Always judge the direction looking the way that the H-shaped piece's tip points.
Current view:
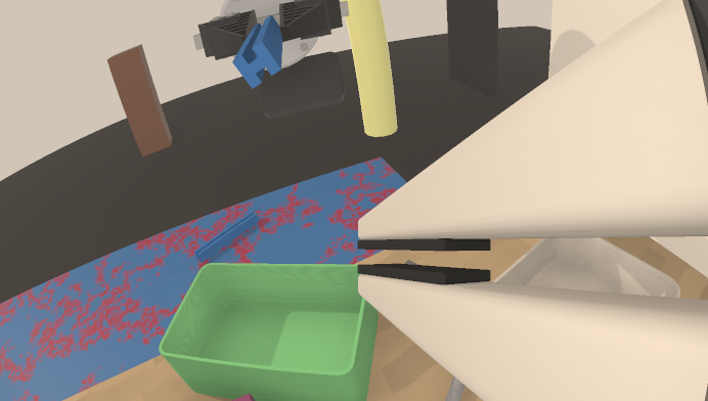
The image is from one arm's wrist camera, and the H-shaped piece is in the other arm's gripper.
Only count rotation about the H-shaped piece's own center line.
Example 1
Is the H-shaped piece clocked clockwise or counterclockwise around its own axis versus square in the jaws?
clockwise
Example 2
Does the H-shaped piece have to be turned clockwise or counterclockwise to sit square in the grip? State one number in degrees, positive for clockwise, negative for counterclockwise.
-22
